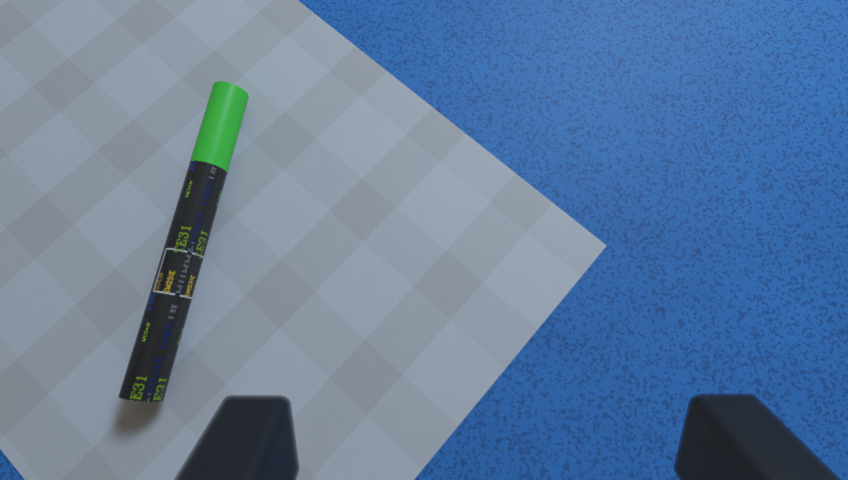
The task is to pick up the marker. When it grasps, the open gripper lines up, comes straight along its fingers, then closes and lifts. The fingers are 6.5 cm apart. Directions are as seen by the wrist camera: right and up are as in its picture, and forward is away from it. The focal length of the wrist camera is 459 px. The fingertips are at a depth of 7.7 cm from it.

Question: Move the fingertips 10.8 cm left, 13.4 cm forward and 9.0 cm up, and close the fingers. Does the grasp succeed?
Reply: Yes

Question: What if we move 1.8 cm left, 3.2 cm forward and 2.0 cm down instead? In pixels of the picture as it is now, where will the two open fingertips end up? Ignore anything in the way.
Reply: (258, 461) and (530, 460)

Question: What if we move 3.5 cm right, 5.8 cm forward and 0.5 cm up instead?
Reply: (470, 334) and (691, 333)

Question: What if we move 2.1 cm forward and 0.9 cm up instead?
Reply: (324, 352) and (626, 351)
